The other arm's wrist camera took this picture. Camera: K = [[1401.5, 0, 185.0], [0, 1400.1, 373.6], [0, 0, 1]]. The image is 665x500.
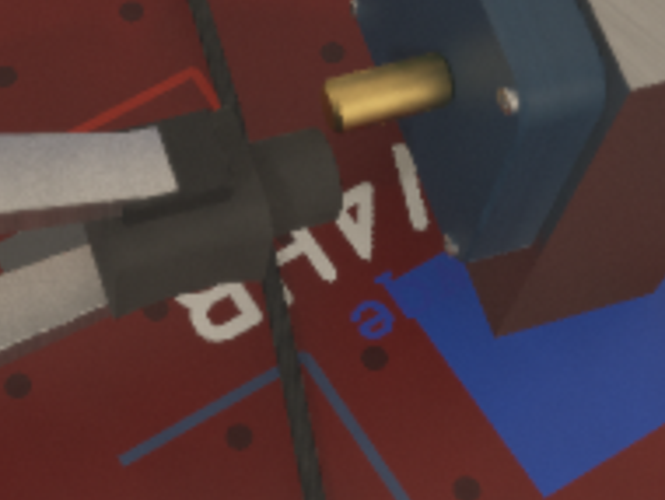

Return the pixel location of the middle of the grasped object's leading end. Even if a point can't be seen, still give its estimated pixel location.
[325, 173]
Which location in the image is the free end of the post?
[327, 109]
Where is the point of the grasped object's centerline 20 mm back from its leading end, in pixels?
[226, 199]
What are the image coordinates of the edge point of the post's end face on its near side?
[332, 107]
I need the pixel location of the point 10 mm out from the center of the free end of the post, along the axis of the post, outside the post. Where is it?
[276, 122]
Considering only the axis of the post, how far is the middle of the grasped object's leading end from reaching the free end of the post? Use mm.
2 mm
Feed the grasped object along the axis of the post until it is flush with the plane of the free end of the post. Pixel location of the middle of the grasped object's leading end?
[334, 171]
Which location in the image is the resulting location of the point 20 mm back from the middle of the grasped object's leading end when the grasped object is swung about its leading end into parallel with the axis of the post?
[226, 200]
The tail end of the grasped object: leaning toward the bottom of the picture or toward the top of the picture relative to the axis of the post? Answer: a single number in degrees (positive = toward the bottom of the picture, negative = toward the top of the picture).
-1
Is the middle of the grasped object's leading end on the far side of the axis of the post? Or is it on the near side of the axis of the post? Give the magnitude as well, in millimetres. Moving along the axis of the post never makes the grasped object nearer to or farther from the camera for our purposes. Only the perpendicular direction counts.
Unclear from this view: probably between 4 mm to the near side and 8 mm to the far side. I'd look again from closer, or from another side.
